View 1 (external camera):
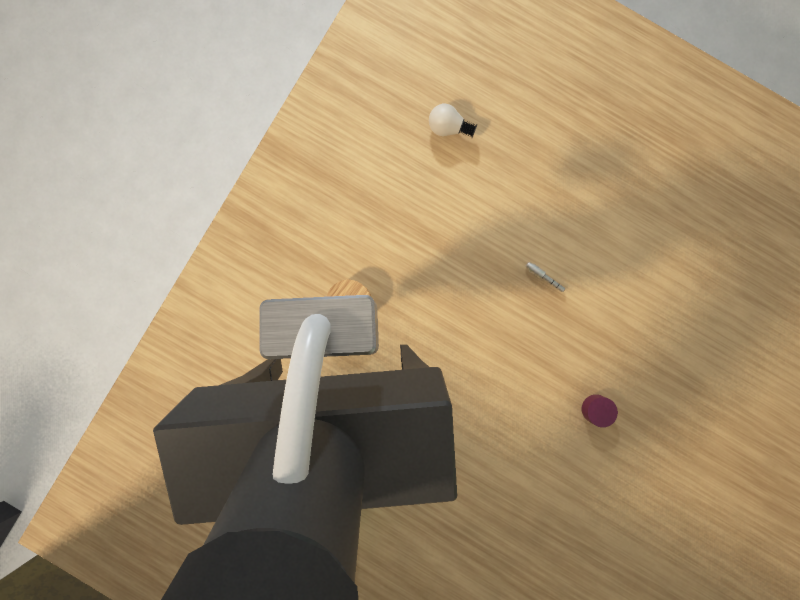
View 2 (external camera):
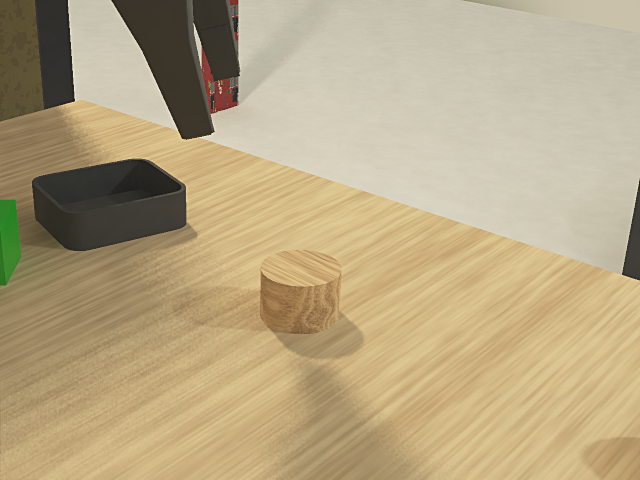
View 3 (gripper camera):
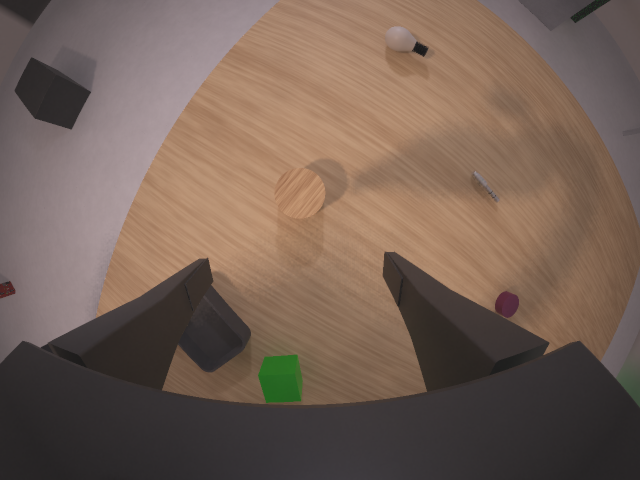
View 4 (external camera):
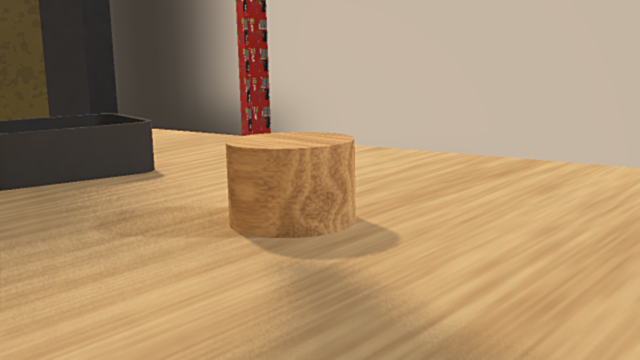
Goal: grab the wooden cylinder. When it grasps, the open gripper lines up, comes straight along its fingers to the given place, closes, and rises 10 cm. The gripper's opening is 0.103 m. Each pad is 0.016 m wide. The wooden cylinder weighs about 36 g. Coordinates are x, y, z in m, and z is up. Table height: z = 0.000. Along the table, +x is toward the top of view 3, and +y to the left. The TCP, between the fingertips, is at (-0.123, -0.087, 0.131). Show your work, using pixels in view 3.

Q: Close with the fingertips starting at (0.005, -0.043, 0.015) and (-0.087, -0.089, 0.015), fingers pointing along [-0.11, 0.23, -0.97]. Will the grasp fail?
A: Open fingertips: (263, 124) and (305, 209)
Their height above the table: 0.015 m
Way in: a finger hits the wooden cylinder at (317, 203).
Answer: Yes
